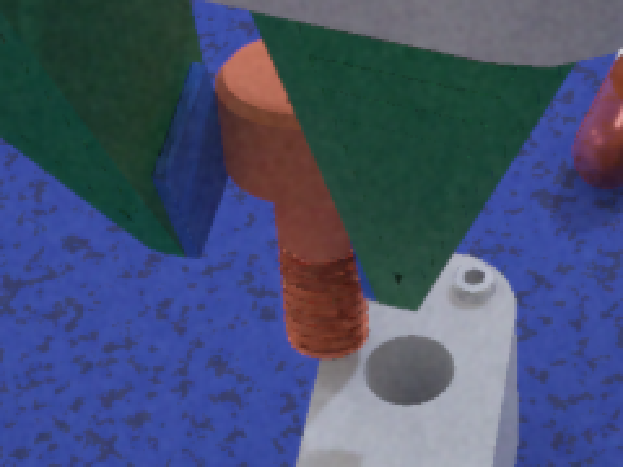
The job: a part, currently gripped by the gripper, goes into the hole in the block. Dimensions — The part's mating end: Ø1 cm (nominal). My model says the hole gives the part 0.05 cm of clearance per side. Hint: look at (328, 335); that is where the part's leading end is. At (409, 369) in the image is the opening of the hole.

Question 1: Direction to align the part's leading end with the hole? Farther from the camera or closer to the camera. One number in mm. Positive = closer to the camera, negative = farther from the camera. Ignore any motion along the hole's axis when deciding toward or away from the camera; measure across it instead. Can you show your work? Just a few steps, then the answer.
Tip at (328, 335), hole at (409, 369)
Gap along the axis ≈ 2.4 mm
Pushed straight in, it lands at (330, 349)
Its miss has a component of 31.1 px farther from the camera
Scale that way ≈ 6.35 px/mm
Offset = 31.1 / 6.35 = 4.9 mm
Answer: +4.9
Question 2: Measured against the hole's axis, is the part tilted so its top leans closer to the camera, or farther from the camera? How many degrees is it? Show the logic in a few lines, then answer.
Tip at (328, 335)
20 mm back along its center line: (316, 180)
If it were straight, that would be at (303, 203)
The difference has a component of 23.5 px farther from the camera
At about 6.56 px/mm, that's 23.5 / 6.56 = 3.6 mm
Its top leans asin(3.6 / 20) = 10° that way, so its tip points closer to the camera
Answer: Farther, 10 degrees
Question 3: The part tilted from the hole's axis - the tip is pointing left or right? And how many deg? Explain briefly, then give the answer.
Tip at (328, 335)
20 mm back along its center line: (316, 180)
If it were straight, that would be at (303, 203)
The difference has a component of 15.6 px right
At about 9.31 px/mm, that's 15.6 / 9.31 = 1.7 mm
Its top leans asin(1.7 / 20) = 5° that way, so its tip points left
Answer: Left, 5 degrees
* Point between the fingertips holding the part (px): (299, 227)
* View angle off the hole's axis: 42 degrees
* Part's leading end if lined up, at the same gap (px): (407, 356)
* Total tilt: 11 degrees
